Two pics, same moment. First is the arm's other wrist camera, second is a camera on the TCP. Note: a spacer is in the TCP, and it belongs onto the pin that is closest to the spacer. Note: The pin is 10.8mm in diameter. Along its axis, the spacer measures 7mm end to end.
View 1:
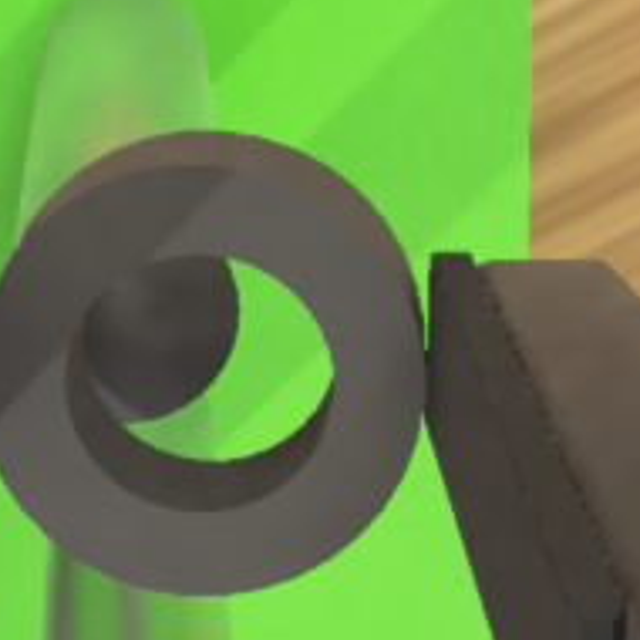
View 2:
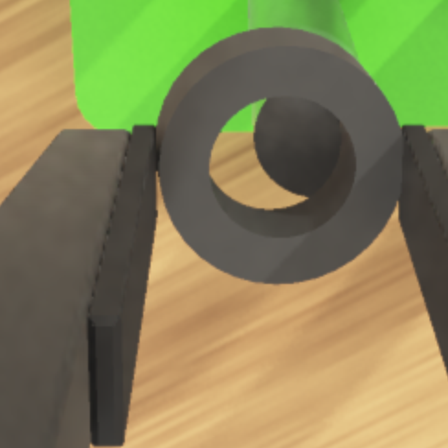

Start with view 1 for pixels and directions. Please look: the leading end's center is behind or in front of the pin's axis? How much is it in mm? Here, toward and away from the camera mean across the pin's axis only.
behind, 1 mm
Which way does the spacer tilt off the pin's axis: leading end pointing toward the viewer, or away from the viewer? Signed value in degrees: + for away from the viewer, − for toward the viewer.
1
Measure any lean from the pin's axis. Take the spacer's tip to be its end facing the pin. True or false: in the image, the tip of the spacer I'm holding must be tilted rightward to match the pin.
False
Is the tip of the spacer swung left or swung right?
It's swung right.
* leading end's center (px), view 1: (209, 338)
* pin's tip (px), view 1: (123, 312)
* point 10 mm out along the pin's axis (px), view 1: (123, 378)
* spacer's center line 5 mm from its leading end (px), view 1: (201, 370)
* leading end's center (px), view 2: (272, 142)
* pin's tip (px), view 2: (317, 136)
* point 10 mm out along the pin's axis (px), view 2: (324, 170)
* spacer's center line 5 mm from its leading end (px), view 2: (279, 159)
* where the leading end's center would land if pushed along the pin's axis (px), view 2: (271, 132)
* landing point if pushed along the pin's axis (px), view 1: (207, 320)
